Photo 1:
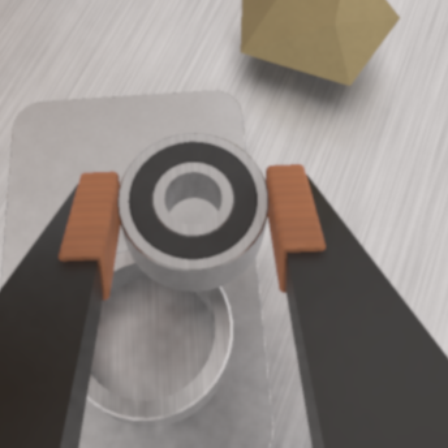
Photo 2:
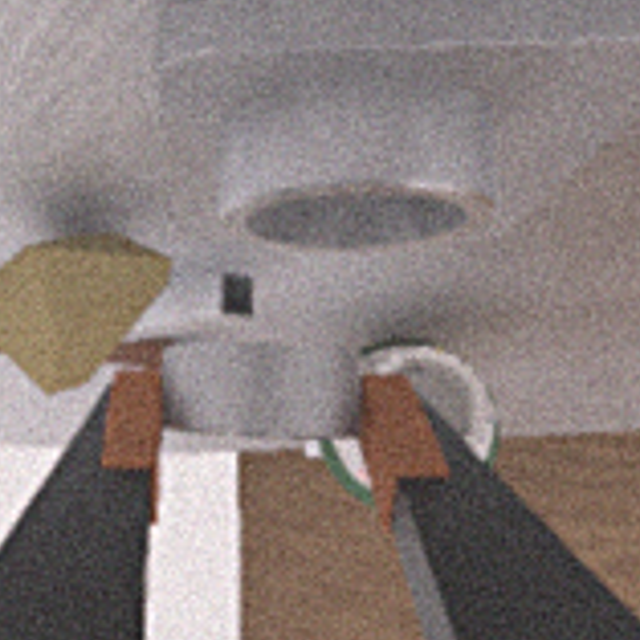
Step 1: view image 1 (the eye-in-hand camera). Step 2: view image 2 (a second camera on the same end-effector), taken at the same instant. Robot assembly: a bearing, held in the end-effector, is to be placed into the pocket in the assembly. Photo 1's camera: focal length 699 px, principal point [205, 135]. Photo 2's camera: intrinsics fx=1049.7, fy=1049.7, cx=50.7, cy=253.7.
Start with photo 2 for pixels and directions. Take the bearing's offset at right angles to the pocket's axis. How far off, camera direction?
12.5 mm too far from the camera.
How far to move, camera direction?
12.5 mm toward the camera.
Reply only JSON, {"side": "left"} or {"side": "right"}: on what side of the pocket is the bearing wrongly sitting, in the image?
{"side": "left"}
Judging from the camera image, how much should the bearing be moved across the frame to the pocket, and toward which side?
10.2 mm toward the right
